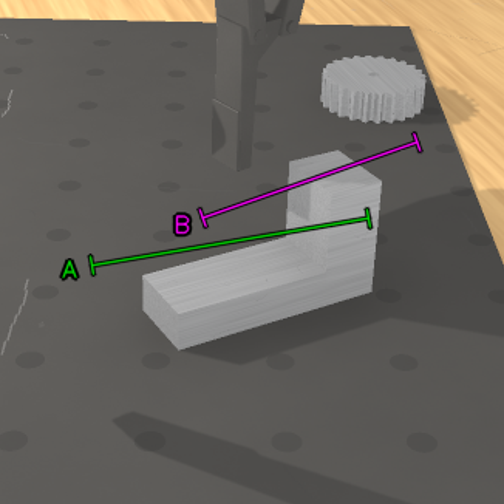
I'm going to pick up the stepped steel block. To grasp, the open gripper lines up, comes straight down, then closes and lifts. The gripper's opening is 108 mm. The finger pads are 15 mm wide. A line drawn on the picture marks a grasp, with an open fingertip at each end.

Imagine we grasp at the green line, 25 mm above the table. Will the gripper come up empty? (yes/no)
no
